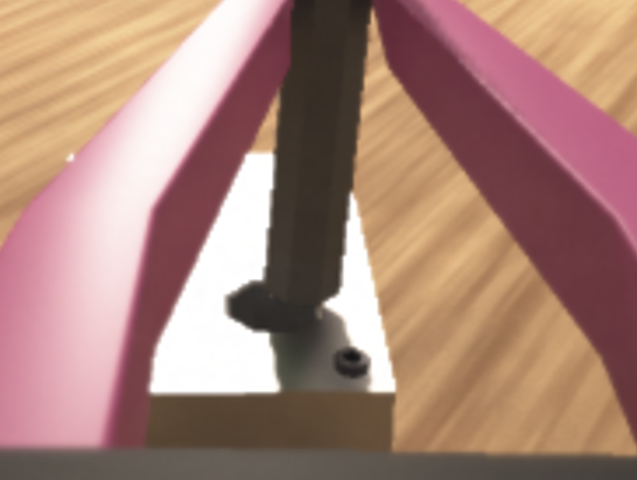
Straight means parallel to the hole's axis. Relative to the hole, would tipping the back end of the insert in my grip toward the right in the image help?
No

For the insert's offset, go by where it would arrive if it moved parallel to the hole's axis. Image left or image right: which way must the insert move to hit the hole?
Image left

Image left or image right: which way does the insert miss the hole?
Image right

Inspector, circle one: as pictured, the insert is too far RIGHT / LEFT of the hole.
Right
